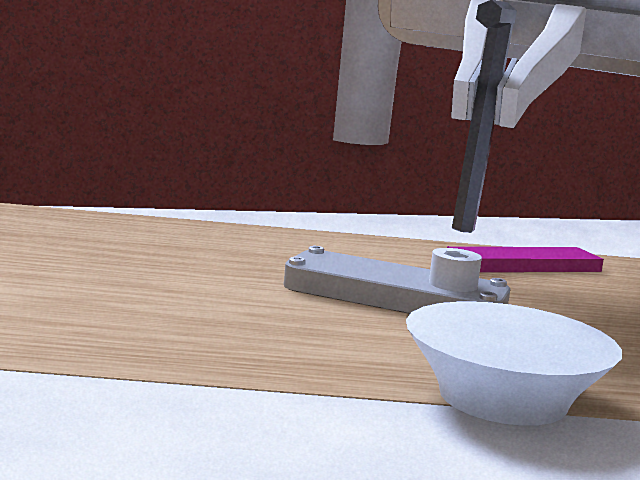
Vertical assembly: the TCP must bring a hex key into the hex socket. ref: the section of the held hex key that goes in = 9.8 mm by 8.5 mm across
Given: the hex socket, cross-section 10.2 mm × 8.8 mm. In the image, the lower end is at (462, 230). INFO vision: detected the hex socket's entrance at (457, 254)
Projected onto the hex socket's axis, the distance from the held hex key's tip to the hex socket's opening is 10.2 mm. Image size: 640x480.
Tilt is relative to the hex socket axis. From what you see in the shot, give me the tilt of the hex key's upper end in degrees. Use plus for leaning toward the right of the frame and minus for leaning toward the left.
3°
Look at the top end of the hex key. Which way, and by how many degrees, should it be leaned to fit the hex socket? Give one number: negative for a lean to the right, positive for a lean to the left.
+3°
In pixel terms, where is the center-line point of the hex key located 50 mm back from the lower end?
(485, 106)
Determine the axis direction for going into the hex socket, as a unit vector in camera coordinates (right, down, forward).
[-0.09, 0.97, 0.23]
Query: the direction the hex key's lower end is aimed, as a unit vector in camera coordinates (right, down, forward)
[-0.14, 0.96, 0.26]
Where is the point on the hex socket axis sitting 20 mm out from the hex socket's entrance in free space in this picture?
(463, 205)
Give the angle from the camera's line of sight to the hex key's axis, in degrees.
77°
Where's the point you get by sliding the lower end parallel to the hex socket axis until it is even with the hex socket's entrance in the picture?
(459, 254)
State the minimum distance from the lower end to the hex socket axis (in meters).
0.0011 m
